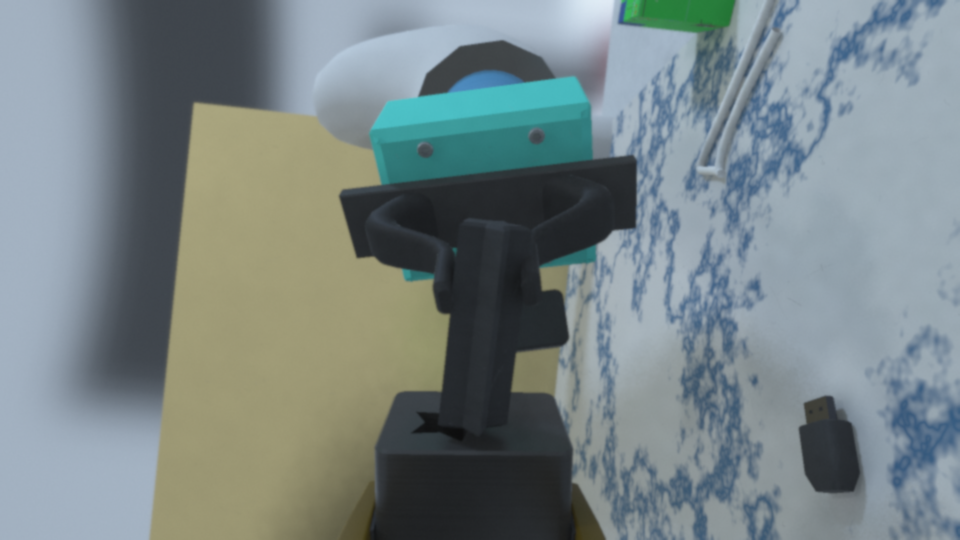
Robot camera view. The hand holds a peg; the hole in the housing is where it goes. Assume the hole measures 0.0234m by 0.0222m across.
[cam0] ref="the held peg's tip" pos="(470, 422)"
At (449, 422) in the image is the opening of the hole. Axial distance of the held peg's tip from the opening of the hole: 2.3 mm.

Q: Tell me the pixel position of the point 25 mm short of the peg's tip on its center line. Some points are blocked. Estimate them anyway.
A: (480, 332)
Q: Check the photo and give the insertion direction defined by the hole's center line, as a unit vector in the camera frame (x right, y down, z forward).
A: [-0.01, 0.99, 0.15]
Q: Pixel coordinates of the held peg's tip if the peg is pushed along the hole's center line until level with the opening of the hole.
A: (470, 430)
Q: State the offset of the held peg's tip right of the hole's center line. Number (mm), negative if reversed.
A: 5.7
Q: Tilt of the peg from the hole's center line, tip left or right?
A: Left
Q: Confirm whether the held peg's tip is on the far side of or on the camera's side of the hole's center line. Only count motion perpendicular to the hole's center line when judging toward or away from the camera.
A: Camera's side
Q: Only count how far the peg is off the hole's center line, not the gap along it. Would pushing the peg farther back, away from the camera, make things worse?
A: No
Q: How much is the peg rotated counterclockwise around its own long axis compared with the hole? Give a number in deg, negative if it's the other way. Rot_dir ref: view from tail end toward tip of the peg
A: -4.0
